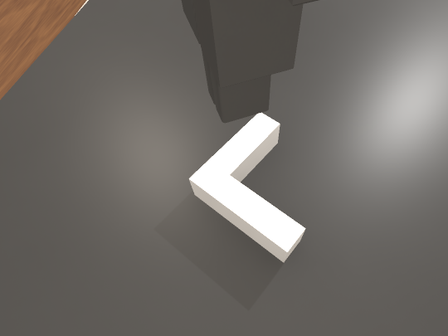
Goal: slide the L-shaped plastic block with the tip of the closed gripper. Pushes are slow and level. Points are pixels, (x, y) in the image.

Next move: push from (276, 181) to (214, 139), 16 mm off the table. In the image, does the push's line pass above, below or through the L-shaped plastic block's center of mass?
Above it

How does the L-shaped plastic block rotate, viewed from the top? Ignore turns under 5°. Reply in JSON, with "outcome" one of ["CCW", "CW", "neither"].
{"outcome": "CCW"}
